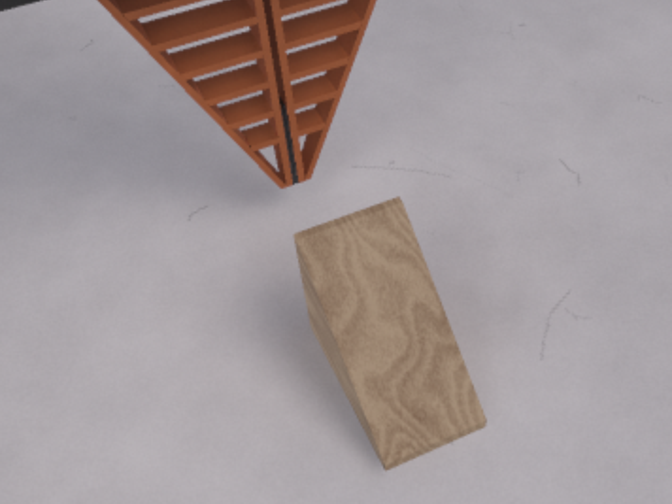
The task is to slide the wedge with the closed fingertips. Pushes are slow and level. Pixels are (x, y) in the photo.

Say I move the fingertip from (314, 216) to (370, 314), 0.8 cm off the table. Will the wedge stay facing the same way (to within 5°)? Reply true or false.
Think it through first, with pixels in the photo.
In the photo, it goes mostly down.
The center of mass is at (381, 326). Projected to the push's height, it's at (382, 336).
The push's line passes through the center of mass.
Pushing down, through the center of mass, slides it with almost no turn.
Answer: true
